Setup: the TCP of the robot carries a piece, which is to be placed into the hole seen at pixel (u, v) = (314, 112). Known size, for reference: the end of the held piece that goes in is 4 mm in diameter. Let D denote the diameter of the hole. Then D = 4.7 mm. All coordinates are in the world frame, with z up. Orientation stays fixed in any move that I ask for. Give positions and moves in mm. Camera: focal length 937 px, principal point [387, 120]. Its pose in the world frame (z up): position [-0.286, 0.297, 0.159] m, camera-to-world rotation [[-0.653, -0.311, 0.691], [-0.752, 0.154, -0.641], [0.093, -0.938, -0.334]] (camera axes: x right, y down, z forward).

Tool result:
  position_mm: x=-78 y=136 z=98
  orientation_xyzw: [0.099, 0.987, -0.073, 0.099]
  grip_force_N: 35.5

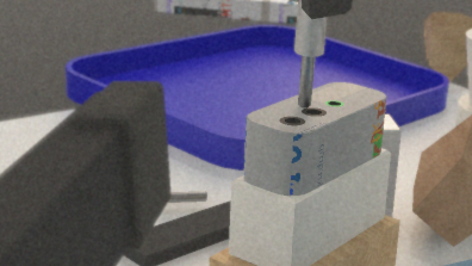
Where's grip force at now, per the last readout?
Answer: 35.5 N

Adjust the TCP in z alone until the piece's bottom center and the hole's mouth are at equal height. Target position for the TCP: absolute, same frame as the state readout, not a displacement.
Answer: x=-78 y=136 z=98
